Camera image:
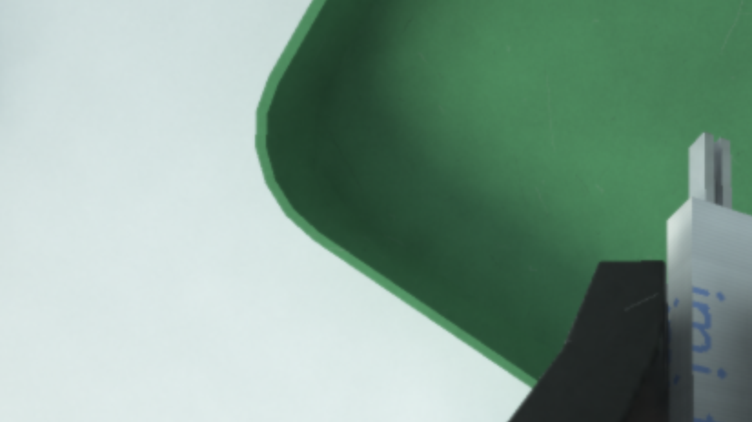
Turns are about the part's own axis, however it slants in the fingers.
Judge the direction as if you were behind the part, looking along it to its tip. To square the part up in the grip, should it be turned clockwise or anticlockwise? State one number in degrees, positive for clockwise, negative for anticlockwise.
-31
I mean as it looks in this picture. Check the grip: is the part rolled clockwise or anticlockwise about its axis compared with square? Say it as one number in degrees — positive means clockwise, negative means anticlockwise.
+31
